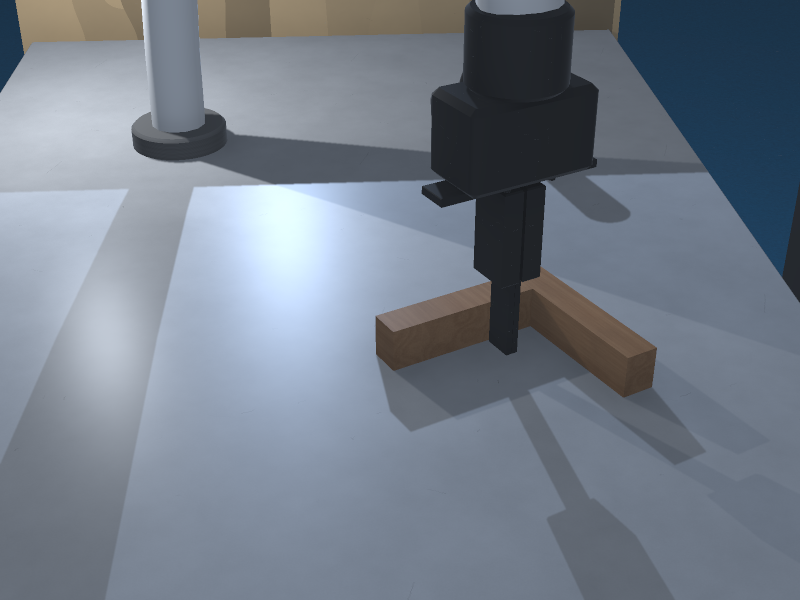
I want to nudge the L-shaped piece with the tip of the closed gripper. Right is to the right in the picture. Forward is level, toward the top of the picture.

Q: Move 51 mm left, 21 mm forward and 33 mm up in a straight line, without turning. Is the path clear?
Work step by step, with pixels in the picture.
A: Path of the gripper's tip: (502, 347) to (427, 290)
Height above the table: 12 mm to 45 mm
After 28 mm, a finger hits the L-shaped piece at (461, 310).
Answer: No.
